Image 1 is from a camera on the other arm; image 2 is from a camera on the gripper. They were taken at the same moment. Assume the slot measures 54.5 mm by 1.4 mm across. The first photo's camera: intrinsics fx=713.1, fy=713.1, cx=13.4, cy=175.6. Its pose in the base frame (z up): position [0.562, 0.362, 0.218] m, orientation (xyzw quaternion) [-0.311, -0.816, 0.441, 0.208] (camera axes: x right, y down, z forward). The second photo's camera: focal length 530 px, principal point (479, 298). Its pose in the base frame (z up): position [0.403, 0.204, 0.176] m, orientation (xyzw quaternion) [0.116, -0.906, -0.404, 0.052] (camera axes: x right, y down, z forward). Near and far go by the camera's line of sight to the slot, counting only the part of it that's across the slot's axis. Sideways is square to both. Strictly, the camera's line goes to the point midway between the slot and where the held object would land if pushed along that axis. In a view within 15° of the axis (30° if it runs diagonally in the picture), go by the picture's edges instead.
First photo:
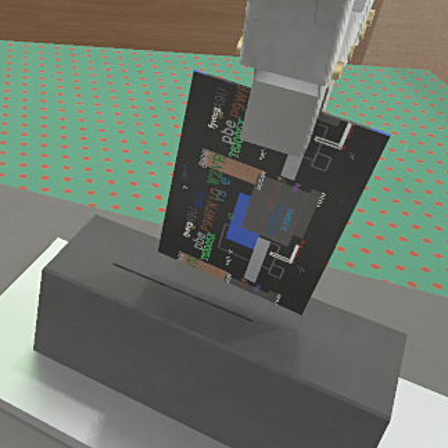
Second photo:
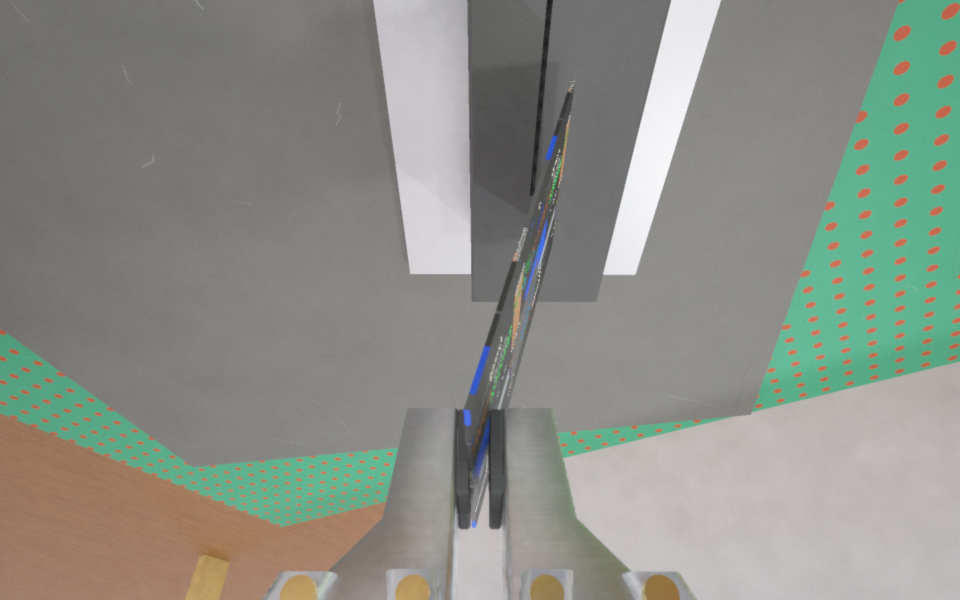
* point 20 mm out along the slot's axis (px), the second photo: (546, 153)
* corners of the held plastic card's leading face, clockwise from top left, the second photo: (570, 84), (574, 84), (552, 242), (549, 241)
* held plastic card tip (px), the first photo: (227, 281)

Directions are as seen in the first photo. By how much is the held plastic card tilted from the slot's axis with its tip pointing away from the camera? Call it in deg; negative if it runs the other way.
16
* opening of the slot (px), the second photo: (539, 110)
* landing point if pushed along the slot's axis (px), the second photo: (557, 158)
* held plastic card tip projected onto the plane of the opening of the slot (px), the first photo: (222, 297)
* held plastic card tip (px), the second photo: (560, 174)
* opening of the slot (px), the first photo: (179, 291)

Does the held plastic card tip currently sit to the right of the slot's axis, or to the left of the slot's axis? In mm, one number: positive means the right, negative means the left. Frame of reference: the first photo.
15.2
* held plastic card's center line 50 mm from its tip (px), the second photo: (518, 319)
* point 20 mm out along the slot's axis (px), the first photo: (190, 247)
